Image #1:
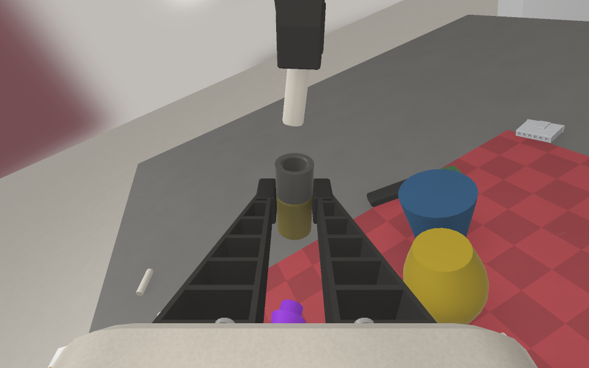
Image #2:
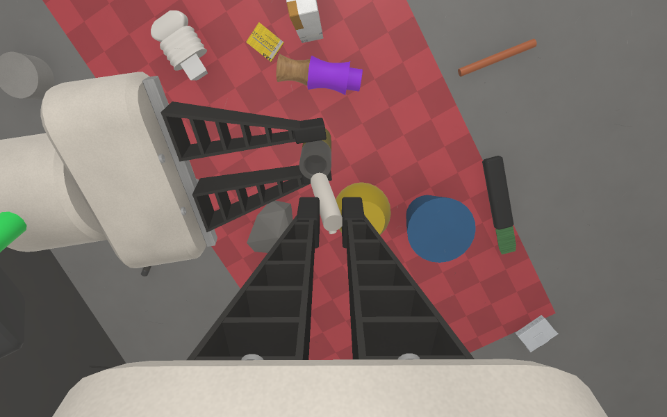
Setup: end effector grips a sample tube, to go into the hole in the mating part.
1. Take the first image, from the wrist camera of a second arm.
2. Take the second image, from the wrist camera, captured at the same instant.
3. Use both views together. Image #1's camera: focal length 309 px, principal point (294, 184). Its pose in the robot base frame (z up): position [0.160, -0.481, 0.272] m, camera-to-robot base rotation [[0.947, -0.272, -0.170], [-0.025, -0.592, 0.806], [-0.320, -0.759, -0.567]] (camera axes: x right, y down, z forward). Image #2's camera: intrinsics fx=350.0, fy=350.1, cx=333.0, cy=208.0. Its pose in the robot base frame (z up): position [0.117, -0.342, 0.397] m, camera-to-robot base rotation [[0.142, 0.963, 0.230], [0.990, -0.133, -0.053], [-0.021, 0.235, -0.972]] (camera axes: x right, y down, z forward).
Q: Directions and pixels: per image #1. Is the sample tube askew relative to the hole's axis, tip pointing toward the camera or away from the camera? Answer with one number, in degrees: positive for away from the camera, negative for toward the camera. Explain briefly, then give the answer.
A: If it were straight, the sample tube would be seen about 64° from end-on
It's seen about 75° from end-on
Its rear end leans 75 - 64 = 11° away from the camera, so its tip points toward the camera
Answer: -11
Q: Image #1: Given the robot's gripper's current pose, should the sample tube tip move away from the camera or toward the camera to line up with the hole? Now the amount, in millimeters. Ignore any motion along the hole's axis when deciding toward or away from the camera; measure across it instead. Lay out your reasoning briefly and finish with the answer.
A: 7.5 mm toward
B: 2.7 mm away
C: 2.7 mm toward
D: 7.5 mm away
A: Image #1: tip at (292, 123), hole at (294, 163)
Image #2: tip at (318, 179), hole at (315, 165)
Let g be the gap along the axis, d the offset away from image #1's camera, and s the offset to the right in image #1
s ≈ -0.8 mm
In image #1 it looks 17.2 mm out along the axis: 0.83 g + 0.55 d = 17.2
In image #2 it looks 2.4 mm across the axis (right is positive): 0.97 d + 0.22 s = 2.4
Solving: g = 19.0 mm, d = 2.7 mm
Answer: C
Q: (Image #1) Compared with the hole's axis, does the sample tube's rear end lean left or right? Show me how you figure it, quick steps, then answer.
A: Tip at (292, 123)
20 mm back along its center line: (298, 75)
If it were straight, that would be at (292, 77)
The difference has a component of 5.5 px right
At about 2.5 px/mm, that's 5.5 / 2.5 = 2.2 mm
Its rear end leans asin(2.2 / 20) = 6° that way, so its tip points left
Answer: right
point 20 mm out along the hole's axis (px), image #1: (294, 124)
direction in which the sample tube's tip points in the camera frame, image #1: [-0.11, 0.89, 0.44]
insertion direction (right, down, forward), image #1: [0.00, 0.79, 0.61]
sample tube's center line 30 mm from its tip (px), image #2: (330, 214)
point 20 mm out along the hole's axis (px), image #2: (313, 182)
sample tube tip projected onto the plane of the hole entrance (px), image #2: (319, 164)
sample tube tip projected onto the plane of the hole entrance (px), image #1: (292, 160)
